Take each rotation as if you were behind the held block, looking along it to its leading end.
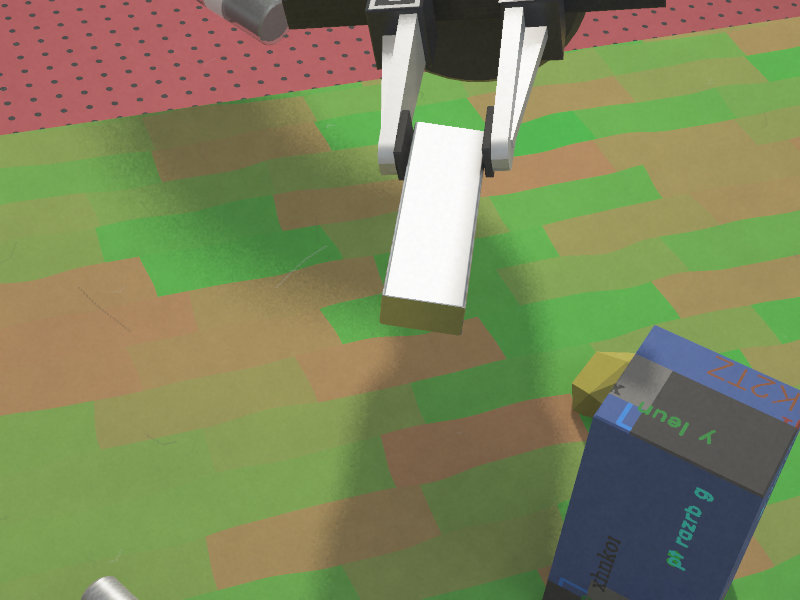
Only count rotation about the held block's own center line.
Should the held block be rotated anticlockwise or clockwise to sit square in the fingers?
clockwise
